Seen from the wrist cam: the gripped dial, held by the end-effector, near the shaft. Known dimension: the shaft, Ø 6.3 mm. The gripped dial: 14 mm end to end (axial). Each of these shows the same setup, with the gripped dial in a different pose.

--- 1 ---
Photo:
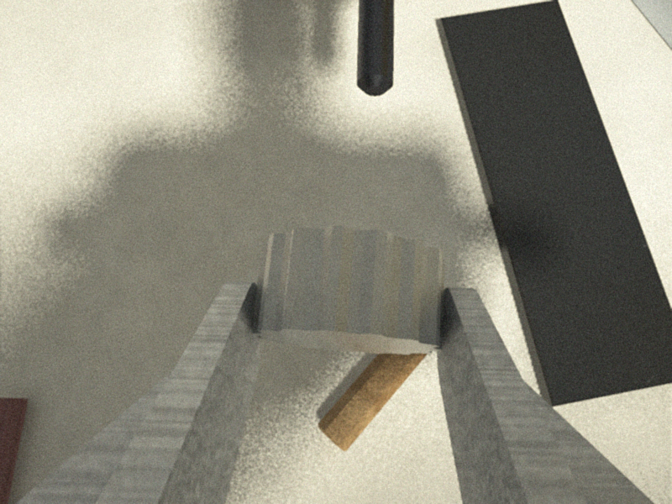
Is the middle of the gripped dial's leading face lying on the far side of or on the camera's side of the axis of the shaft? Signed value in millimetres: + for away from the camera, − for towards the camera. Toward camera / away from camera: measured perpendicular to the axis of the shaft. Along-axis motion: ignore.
1.6
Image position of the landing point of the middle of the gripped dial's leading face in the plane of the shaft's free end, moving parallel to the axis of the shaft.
(357, 95)
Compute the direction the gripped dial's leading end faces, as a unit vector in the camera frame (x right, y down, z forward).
[0.08, -0.96, 0.26]
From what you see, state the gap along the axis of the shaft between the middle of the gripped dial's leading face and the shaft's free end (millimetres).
27.9

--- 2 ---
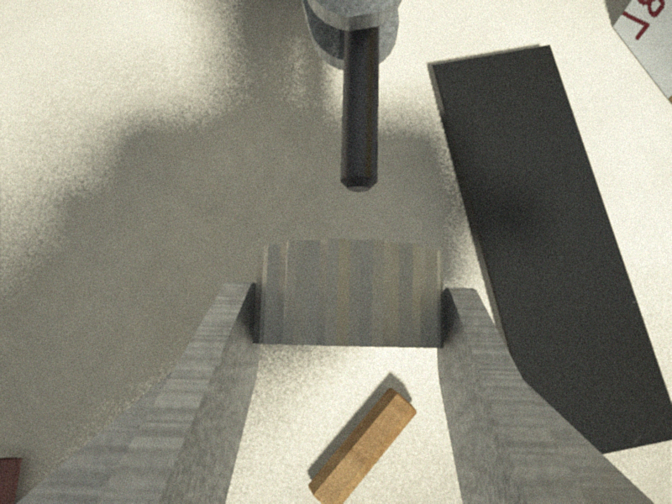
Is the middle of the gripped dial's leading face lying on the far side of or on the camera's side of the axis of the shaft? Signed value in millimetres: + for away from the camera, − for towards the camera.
-2.6
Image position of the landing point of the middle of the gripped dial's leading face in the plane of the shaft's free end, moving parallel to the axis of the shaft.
(351, 184)
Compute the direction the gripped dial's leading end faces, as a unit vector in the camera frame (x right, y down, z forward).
[0.02, -0.99, 0.16]
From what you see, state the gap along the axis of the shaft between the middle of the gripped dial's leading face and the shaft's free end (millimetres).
11.8
